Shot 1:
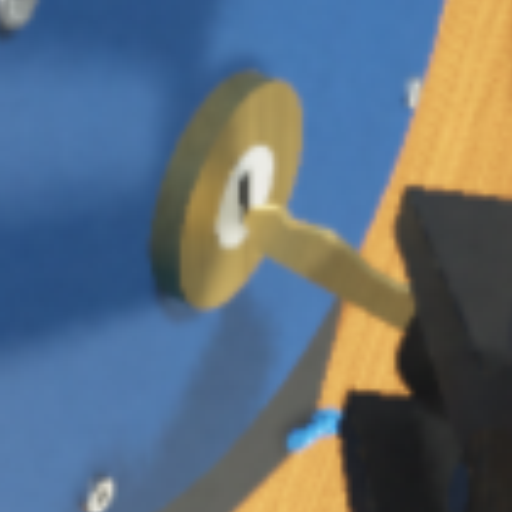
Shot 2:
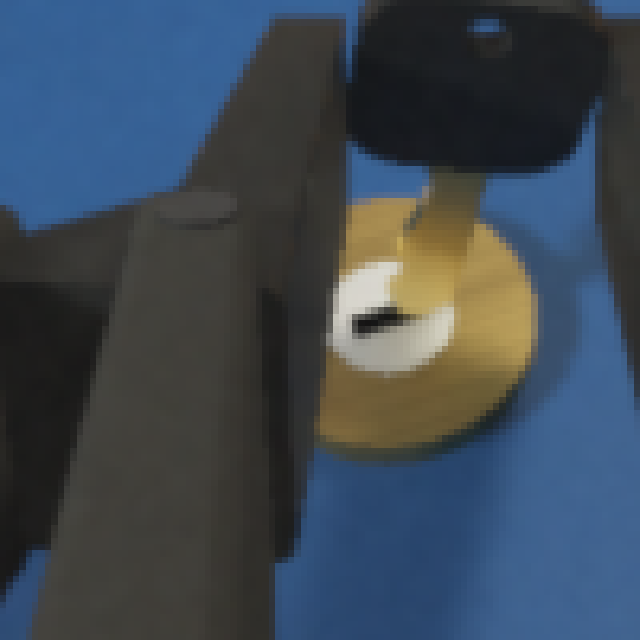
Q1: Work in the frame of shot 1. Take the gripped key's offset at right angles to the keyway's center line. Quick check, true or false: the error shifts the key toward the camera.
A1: False

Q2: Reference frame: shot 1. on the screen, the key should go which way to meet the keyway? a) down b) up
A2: b

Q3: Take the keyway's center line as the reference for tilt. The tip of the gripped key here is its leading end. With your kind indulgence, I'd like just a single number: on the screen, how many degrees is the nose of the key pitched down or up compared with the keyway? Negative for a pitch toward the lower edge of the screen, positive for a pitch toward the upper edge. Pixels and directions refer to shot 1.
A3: +8°

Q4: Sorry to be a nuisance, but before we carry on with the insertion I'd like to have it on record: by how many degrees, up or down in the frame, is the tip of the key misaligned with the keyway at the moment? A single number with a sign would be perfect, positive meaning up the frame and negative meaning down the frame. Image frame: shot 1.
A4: +8°

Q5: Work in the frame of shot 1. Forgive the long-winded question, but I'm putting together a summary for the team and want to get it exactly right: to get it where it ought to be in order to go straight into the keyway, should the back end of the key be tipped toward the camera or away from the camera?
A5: Toward

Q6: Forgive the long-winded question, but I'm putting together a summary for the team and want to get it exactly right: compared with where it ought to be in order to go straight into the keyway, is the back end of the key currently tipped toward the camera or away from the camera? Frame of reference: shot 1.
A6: Away
